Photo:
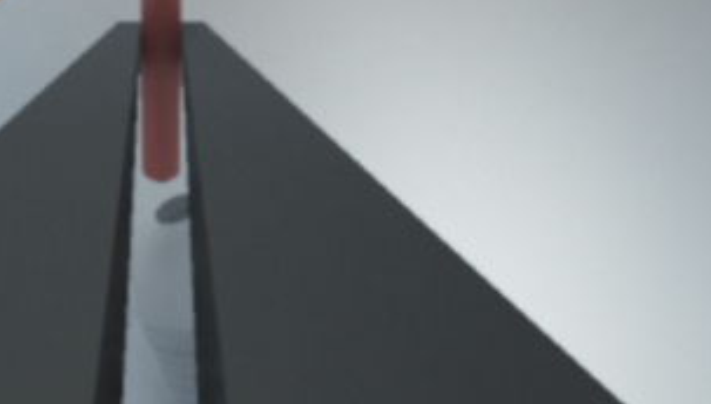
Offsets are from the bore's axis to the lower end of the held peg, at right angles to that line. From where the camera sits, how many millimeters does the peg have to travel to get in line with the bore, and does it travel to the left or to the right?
0.7 mm, to the right

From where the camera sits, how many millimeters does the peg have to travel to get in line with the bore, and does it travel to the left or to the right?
0.7 mm, to the right

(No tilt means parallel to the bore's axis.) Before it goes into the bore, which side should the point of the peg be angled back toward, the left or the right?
It should be angled back toward the right.
